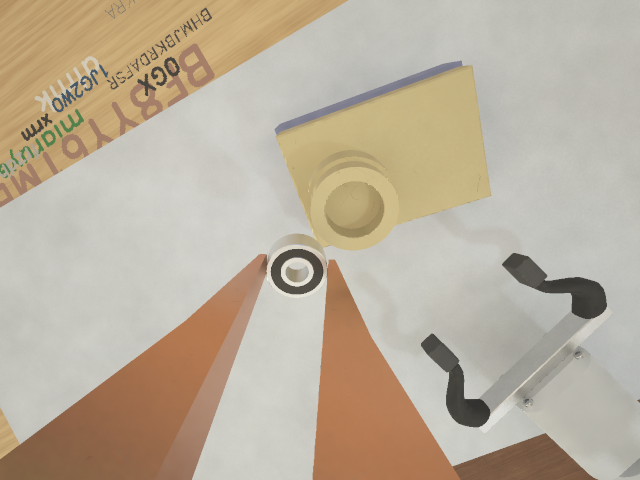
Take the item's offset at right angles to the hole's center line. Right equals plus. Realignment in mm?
26.6 mm
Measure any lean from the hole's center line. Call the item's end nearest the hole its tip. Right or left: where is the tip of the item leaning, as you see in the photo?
left
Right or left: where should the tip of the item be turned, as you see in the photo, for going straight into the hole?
right
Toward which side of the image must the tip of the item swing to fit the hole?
Right
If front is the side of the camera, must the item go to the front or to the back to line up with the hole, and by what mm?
To the front, 19.4 mm.
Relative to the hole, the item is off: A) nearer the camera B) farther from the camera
B
